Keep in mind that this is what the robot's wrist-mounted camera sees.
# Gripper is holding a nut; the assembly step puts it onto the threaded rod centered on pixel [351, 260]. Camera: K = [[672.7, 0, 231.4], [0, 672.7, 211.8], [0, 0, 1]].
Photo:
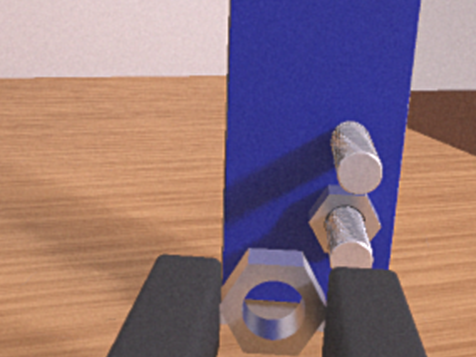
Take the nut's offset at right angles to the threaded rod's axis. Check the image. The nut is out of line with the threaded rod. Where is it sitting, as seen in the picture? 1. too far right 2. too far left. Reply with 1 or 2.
2
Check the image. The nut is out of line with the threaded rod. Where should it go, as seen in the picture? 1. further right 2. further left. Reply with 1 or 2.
1
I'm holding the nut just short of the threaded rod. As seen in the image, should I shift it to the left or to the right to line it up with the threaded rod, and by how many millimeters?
To the right, 19 mm
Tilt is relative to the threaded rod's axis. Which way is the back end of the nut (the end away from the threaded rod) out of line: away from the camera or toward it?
Toward it
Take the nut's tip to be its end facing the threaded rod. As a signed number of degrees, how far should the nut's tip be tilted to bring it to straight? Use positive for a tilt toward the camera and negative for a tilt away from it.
+5°
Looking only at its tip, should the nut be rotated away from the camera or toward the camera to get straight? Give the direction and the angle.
Toward the camera, 5°
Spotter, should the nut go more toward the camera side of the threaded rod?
No
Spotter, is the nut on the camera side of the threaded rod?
Yes
